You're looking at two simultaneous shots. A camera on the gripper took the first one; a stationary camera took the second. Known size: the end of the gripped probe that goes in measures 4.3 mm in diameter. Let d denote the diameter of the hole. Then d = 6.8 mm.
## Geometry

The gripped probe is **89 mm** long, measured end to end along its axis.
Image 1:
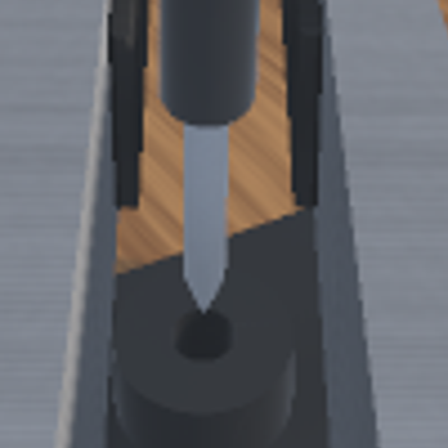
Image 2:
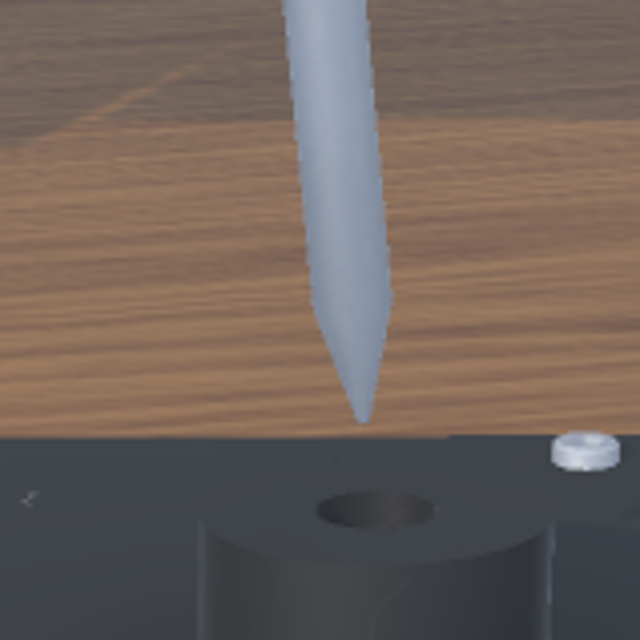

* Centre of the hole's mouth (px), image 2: (375, 510)
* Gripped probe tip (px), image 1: (203, 309)
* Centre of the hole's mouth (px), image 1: (203, 334)
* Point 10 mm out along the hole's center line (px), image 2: (379, 329)
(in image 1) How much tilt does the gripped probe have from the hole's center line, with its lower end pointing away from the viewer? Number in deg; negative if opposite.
6
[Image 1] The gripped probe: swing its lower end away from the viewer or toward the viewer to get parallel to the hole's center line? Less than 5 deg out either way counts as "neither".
Toward
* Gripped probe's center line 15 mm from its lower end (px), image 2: (337, 143)
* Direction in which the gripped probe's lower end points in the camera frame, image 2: [0.13, 0.89, 0.44]
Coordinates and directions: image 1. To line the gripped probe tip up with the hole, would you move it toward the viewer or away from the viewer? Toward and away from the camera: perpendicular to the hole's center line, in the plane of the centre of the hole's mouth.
Away
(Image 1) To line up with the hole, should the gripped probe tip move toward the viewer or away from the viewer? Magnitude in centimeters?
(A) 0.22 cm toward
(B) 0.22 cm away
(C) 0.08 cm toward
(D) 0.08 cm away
D
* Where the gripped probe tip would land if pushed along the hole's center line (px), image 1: (203, 341)
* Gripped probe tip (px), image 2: (363, 421)
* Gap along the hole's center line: 0.49 cm
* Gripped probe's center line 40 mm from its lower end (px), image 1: (208, 46)
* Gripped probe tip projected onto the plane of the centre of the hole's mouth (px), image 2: (361, 508)
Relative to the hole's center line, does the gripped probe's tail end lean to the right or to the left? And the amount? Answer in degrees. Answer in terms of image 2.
Left, 6 deg
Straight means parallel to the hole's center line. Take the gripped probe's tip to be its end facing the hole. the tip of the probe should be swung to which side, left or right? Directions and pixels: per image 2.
left
